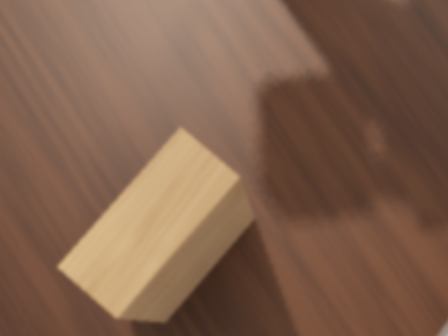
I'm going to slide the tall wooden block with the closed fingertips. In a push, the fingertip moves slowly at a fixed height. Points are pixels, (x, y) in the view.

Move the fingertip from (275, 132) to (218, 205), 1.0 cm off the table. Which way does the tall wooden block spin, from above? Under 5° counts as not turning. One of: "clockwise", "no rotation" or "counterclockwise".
no rotation

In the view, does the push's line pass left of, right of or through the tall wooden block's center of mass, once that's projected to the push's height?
Through it

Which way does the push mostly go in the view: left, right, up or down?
down
